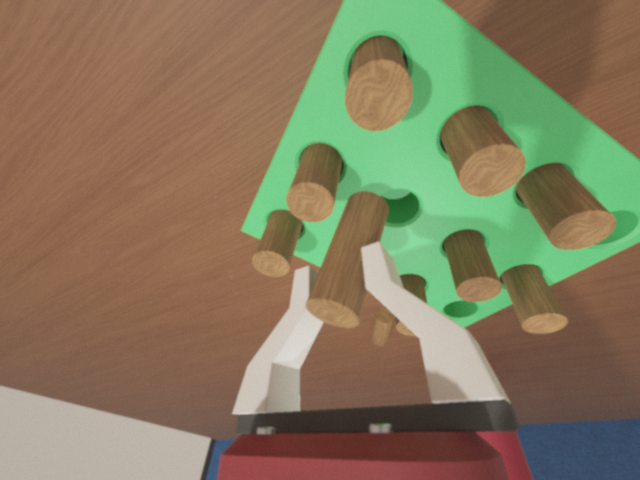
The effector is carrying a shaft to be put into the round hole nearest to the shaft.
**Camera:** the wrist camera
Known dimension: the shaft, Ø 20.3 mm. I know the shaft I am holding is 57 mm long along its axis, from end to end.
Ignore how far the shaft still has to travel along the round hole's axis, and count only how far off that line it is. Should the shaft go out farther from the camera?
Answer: Yes

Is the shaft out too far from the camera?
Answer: No

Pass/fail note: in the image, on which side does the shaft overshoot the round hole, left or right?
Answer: Left

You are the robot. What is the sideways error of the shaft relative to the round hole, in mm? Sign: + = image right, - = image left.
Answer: -15 mm

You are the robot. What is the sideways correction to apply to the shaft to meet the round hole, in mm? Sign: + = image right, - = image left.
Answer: +15 mm

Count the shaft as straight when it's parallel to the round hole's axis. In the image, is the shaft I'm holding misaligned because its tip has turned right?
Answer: Yes

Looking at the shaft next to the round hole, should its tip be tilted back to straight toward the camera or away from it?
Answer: Its tip should be tilted back away from the camera.
